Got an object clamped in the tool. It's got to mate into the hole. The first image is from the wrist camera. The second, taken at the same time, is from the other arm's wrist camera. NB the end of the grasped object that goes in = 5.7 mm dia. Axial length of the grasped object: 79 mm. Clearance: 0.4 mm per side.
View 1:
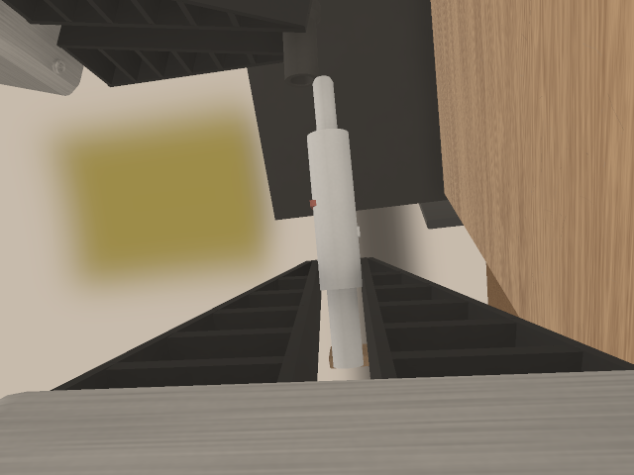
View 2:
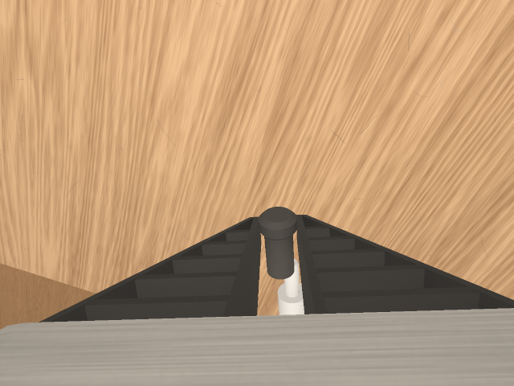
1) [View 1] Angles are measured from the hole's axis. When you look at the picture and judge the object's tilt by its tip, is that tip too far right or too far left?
The tip is too far left.
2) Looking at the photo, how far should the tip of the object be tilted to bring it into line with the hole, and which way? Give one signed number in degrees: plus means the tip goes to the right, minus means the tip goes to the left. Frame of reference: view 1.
2°
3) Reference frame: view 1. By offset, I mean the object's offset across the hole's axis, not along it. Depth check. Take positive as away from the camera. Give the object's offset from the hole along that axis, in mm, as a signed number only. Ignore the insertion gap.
-4.2
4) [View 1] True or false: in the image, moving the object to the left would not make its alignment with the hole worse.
True
